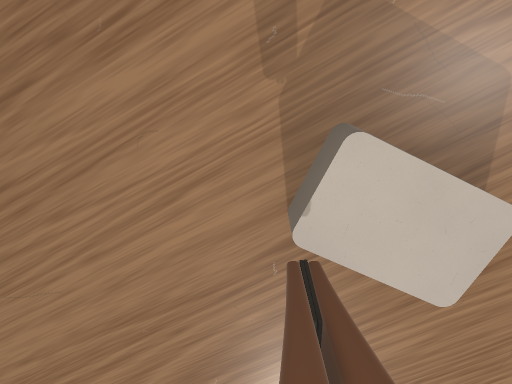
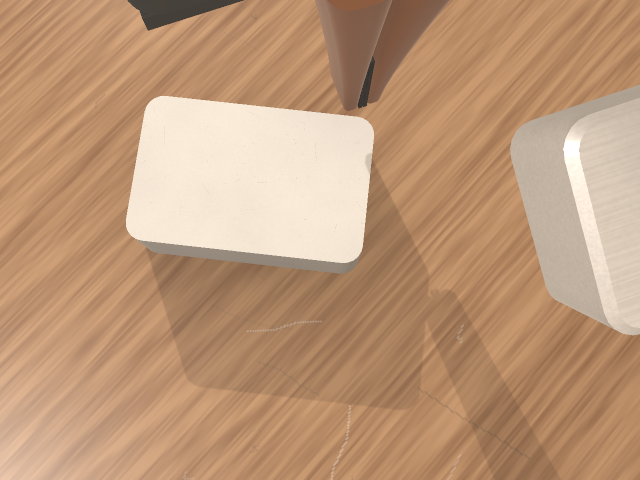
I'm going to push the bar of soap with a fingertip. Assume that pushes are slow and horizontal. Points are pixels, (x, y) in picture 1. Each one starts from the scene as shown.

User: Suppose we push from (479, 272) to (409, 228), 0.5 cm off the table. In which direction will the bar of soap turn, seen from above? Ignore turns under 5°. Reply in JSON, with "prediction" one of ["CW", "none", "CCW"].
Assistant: {"prediction": "none"}

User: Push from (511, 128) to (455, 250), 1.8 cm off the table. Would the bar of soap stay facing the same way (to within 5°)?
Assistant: No.

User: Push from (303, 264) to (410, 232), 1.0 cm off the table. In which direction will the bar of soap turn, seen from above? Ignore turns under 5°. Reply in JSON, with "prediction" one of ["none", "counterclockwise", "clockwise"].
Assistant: {"prediction": "counterclockwise"}

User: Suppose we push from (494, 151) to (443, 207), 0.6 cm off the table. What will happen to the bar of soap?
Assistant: It slides, and turns clockwise by about 20° (seen from above).

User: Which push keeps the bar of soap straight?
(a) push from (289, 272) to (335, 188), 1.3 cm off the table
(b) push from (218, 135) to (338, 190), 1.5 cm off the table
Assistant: (b)

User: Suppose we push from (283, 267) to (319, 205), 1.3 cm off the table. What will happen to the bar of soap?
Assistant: It slides, and turns clockwise by about 25° (seen from above).

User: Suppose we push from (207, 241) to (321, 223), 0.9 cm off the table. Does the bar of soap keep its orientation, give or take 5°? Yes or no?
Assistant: Yes

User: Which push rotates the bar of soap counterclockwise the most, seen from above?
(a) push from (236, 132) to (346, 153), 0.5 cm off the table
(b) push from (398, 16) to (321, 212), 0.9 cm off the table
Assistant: (b)
